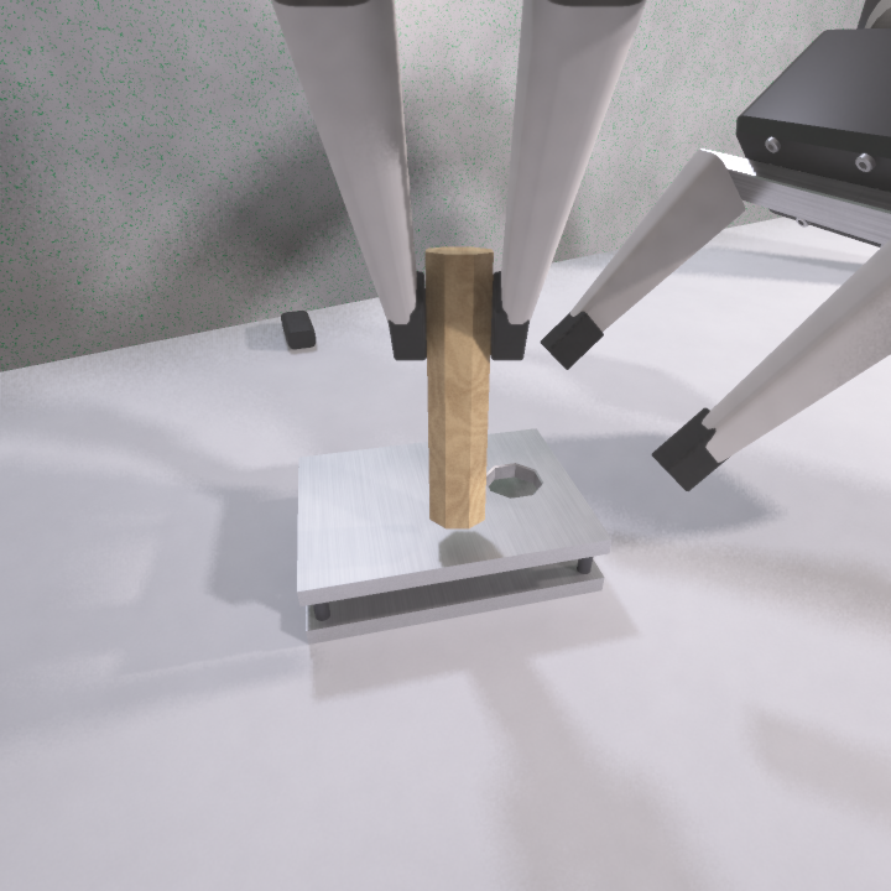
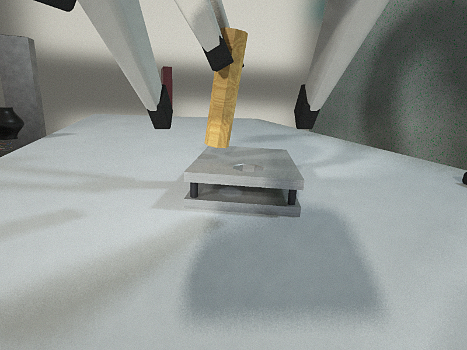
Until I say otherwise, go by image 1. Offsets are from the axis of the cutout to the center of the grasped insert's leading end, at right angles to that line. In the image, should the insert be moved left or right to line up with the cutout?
Right
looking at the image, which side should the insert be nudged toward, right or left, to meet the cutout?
right
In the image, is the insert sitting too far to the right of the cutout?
No
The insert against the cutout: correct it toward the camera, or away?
away
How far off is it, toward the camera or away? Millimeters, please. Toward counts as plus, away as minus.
+33.3 mm
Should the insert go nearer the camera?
No
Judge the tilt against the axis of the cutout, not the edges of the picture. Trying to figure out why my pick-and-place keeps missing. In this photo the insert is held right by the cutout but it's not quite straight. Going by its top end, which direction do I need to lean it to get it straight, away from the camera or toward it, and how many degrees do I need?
Toward the camera, 7.4°
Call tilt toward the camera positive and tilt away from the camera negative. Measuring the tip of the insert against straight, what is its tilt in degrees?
+7.4°
